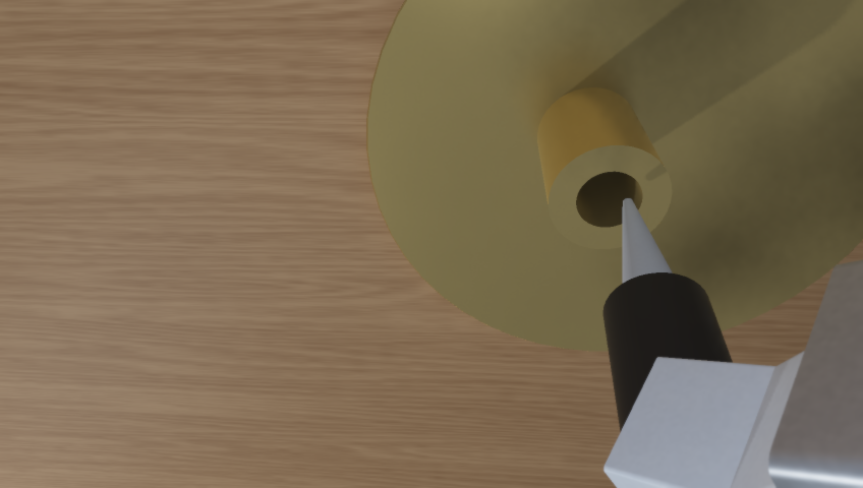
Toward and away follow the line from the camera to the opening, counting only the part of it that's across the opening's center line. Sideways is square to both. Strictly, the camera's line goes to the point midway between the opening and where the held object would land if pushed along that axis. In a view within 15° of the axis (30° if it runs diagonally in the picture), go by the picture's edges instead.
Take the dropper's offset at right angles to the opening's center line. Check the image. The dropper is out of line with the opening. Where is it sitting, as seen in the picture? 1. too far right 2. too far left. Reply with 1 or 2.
1

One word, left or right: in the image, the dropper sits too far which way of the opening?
right

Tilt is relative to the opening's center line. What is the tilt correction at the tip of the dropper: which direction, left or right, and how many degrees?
Left, 4°
